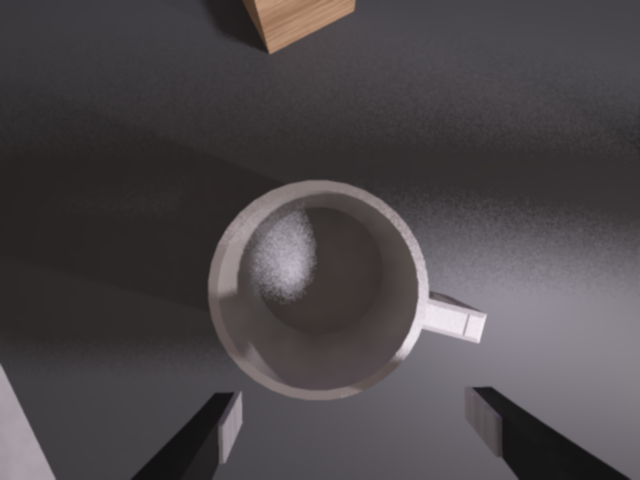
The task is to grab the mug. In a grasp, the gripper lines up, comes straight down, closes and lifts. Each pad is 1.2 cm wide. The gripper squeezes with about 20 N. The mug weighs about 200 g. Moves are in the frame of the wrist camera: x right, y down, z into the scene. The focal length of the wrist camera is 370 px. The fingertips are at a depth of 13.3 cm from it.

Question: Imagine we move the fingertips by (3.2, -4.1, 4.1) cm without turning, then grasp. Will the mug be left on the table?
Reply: No.

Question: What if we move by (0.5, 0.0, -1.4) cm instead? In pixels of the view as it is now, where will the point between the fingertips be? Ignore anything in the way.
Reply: (371, 423)

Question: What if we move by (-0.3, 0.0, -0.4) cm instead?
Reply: (344, 409)

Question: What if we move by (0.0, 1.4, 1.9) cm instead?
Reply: (348, 417)
